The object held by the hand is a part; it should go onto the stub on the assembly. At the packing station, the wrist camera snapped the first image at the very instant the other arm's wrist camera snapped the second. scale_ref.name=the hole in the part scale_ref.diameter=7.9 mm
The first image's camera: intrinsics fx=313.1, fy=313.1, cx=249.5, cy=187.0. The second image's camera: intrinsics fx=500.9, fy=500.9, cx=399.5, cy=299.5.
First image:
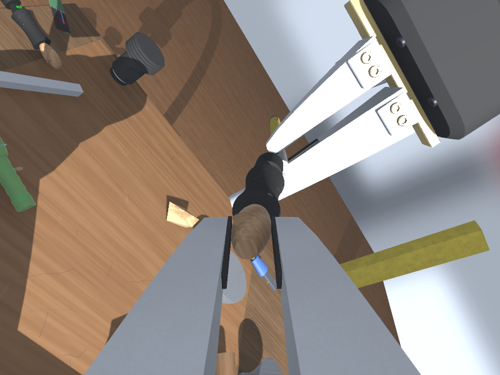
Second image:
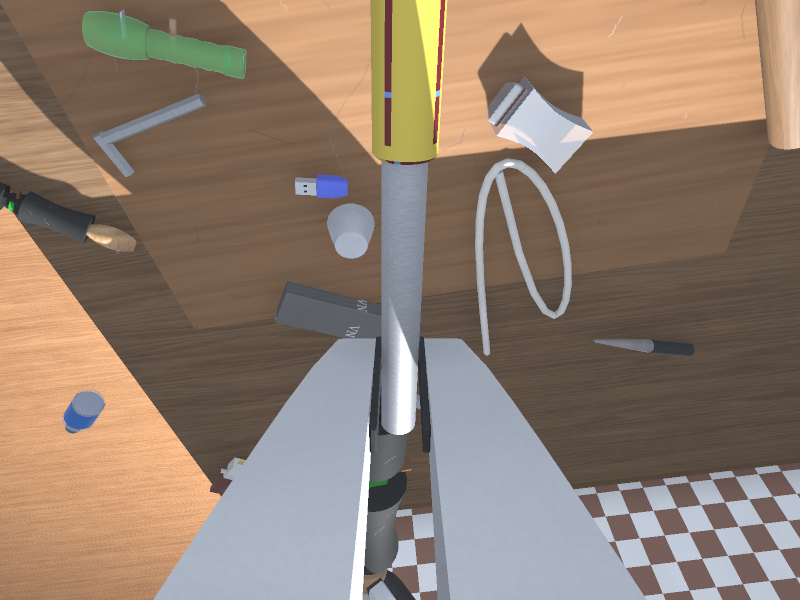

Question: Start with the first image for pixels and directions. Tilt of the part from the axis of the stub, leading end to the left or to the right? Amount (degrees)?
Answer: right, 5°
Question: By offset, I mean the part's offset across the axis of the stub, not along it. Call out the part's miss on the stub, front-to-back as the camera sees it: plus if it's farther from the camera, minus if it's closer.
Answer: -1.7 mm
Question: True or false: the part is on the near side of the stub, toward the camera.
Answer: True
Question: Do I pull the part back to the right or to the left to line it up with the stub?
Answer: right
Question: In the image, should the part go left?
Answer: No
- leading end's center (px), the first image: (269, 165)
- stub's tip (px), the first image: (282, 166)
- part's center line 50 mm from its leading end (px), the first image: (259, 202)
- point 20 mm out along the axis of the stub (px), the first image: (284, 178)
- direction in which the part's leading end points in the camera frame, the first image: [0.14, -0.35, 0.93]
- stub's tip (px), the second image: (398, 422)
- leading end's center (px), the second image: (377, 408)
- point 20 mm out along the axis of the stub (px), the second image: (396, 482)
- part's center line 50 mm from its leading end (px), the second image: (369, 526)
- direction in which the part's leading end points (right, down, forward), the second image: [0.07, -0.80, -0.59]
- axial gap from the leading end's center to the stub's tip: 0.8 mm
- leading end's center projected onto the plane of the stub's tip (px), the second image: (377, 405)
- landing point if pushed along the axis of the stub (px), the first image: (269, 165)
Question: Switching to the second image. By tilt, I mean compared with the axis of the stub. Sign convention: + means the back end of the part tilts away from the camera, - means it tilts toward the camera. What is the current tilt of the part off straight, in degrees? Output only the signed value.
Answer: +4
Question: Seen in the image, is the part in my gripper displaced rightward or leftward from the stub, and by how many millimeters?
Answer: Leftward, 4.6 mm
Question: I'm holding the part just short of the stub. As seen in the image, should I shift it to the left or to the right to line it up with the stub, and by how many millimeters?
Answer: To the right, 4.6 mm
